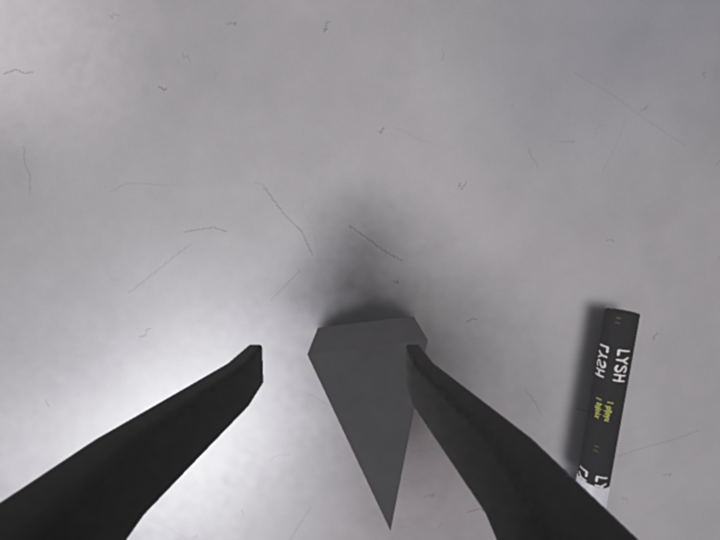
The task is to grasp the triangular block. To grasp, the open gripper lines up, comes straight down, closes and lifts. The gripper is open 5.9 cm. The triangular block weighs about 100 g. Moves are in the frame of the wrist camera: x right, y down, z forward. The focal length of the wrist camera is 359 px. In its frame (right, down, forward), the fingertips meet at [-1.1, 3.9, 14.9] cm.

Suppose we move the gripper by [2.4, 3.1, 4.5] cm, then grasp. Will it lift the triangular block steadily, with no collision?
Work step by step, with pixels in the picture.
Open fingertips: [330, 400] and [440, 399]
Their height above the table: 1.8 cm
Way in: clear.
The fingers overlap it by 2.5 cm from their tips.
Width at the pads: 3.7 cm
Once gripped, the pads press on it about 15° from head-on.
Weight: about 100 g
Center of mass: [373, 390], 0.7 cm horizontally from the middle of where it's gripped
The pads can hold that.
Answer: Yes.

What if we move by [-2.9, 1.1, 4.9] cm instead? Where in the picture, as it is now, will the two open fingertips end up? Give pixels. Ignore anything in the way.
[234, 361] and [342, 361]

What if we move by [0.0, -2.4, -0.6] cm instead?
[258, 307] and [407, 307]

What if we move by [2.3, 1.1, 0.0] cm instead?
[319, 390] and [461, 390]

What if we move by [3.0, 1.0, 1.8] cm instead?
[338, 377] and [465, 376]
